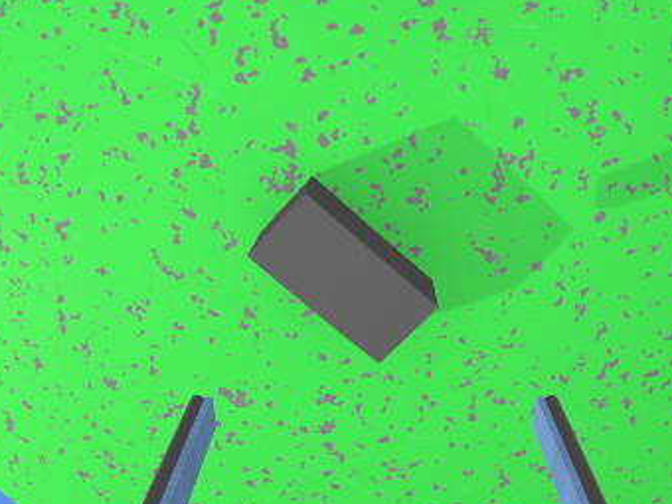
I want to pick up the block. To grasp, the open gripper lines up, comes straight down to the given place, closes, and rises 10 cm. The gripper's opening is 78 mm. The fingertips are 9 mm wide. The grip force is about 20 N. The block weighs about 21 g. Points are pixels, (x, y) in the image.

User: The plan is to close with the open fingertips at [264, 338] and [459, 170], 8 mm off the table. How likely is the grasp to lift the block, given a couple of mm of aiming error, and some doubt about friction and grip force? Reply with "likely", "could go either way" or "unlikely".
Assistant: likely
